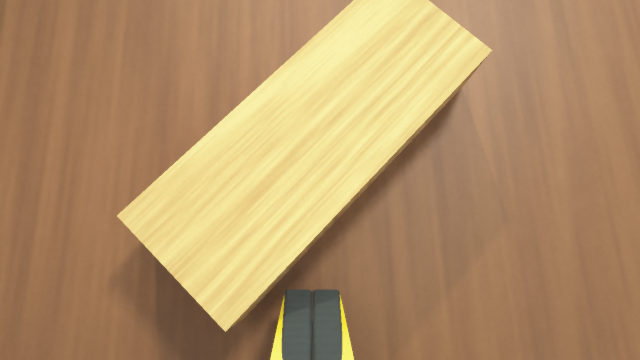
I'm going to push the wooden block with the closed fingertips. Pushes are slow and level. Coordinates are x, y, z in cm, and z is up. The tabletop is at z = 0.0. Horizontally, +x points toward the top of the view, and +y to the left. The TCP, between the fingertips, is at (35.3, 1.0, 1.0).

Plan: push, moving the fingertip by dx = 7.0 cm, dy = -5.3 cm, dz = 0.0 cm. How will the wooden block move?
It slides along with almost no turn.
